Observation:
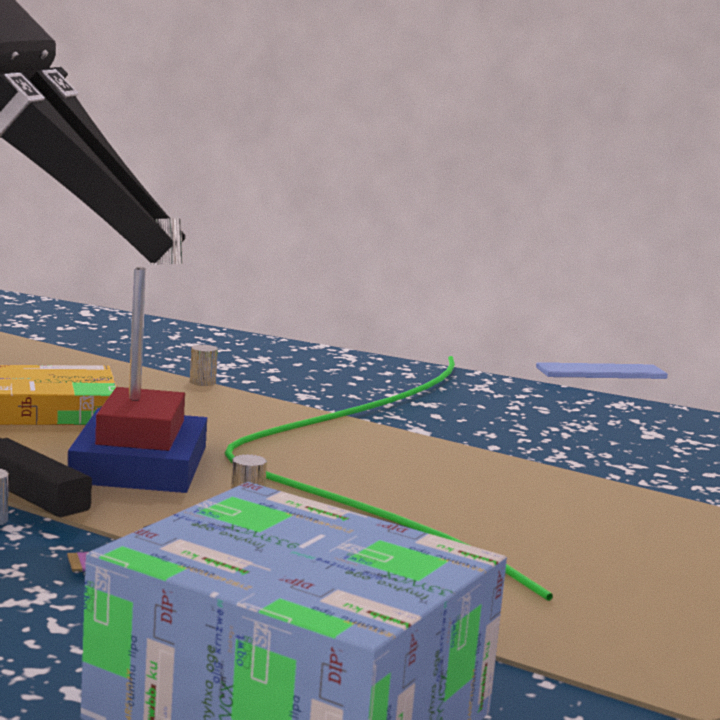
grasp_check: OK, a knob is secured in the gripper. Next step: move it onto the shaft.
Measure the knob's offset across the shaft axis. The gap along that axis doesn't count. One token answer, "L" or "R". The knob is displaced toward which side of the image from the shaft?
R

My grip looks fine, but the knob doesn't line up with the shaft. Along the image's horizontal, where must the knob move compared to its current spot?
To the left of it.

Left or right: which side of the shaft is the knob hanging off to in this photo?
right

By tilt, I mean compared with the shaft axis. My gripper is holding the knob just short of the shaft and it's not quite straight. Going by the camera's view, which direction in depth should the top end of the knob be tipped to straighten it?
Toward the camera

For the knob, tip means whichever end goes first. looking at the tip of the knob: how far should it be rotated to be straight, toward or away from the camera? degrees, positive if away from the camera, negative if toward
+9.7°

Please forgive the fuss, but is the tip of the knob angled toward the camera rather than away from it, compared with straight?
Yes

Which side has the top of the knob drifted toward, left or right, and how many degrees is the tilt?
Left, 5.2°

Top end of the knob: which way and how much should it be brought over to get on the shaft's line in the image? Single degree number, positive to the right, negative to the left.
5.2°

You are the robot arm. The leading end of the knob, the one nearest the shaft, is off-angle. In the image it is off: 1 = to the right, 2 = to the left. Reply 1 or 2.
1
